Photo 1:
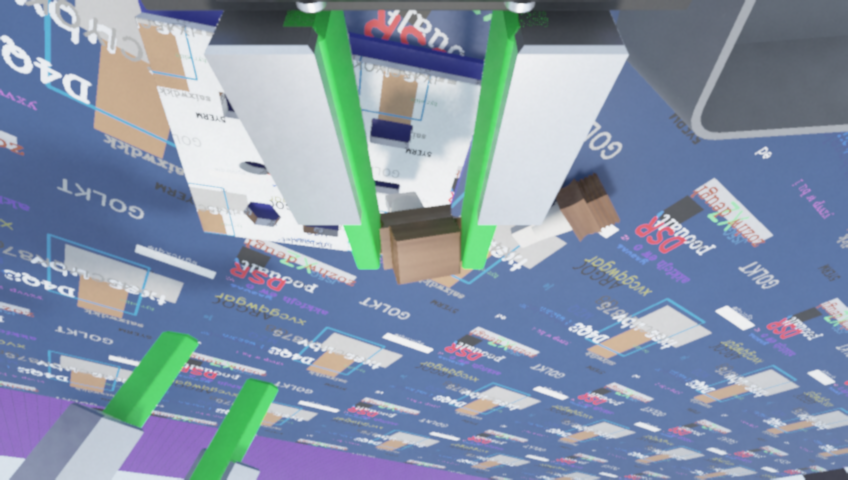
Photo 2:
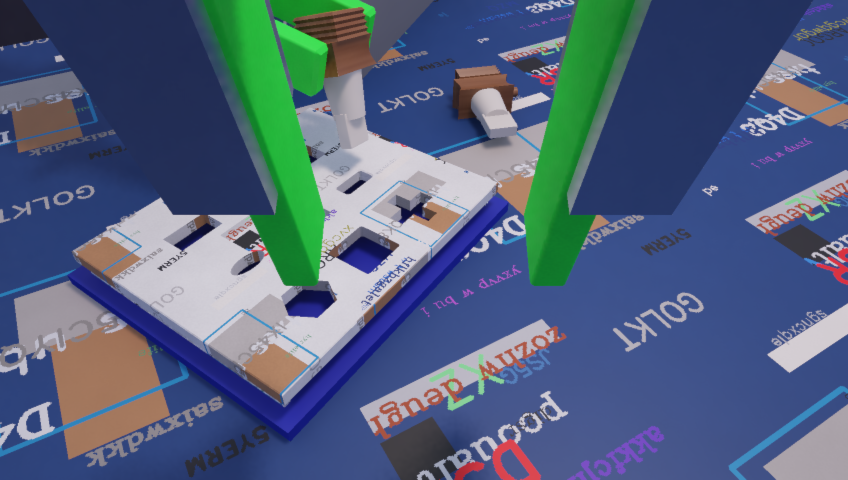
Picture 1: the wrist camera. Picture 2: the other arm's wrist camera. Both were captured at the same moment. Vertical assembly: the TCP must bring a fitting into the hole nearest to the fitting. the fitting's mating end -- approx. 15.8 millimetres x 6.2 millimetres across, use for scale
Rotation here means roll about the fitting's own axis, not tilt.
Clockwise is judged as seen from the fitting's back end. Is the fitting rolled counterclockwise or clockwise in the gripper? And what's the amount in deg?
counterclockwise, 2°

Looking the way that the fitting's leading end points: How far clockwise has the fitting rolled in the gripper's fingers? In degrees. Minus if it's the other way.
-2
